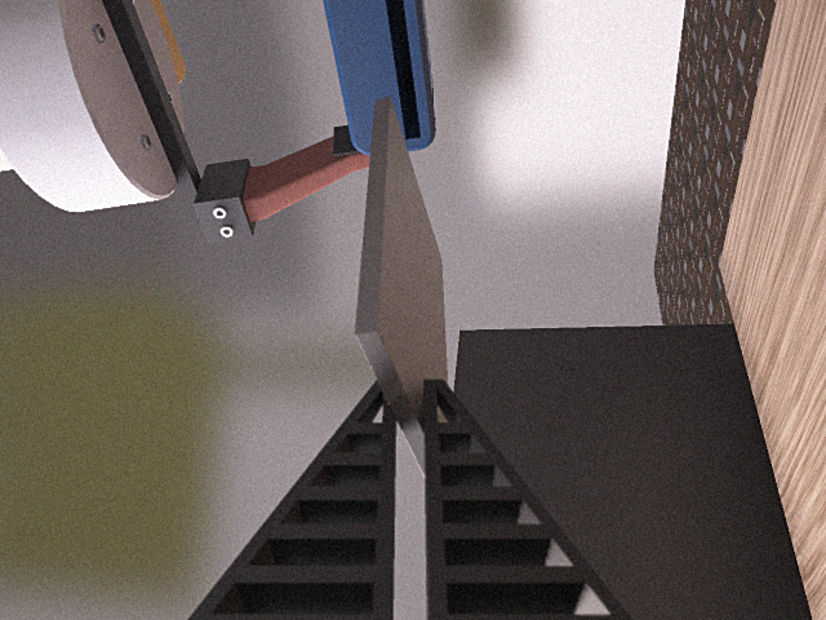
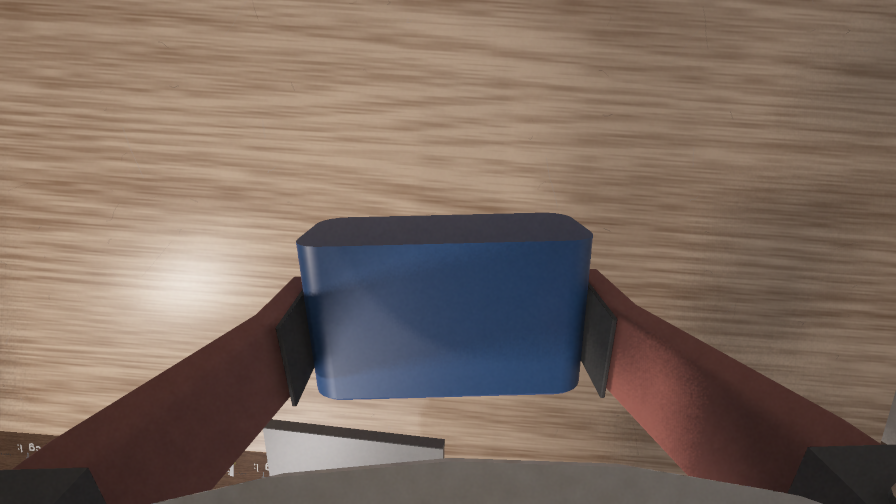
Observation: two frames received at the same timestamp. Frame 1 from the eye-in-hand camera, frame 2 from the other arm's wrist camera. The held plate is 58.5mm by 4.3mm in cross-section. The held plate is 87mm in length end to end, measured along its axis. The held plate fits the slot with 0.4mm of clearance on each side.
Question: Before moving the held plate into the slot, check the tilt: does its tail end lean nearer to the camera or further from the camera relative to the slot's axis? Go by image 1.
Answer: Further

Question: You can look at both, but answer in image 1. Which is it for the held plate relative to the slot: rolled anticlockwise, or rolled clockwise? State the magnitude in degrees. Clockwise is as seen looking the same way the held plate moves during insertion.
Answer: Anticlockwise, 8°

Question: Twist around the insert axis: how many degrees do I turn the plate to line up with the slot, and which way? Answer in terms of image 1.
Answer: 8°, clockwise

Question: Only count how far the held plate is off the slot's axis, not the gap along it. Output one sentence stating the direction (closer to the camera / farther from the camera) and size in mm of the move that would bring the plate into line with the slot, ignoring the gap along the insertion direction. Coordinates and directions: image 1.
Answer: Move it 31.3 mm closer to the camera.

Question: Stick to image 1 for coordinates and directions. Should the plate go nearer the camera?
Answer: Yes

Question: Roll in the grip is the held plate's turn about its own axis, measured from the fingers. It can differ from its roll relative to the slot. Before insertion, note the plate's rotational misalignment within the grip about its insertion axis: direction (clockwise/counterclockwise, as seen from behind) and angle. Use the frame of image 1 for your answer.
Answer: Counterclockwise, 16°
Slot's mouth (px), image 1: (400, 46)
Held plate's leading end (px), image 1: (411, 187)
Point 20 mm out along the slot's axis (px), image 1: (400, 73)
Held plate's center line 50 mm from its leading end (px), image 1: (411, 303)
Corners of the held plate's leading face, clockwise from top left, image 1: (374, 99), (390, 95), (442, 259), (429, 261)
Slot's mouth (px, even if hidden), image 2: (450, 355)
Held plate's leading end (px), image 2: (352, 433)
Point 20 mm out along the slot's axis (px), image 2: (451, 411)
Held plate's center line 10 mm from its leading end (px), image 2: (354, 458)
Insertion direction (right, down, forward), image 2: [-0.02, -0.95, -0.31]
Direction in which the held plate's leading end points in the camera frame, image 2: [0.02, -0.95, -0.30]
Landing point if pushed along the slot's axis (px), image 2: (344, 360)
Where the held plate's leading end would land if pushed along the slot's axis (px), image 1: (411, 144)
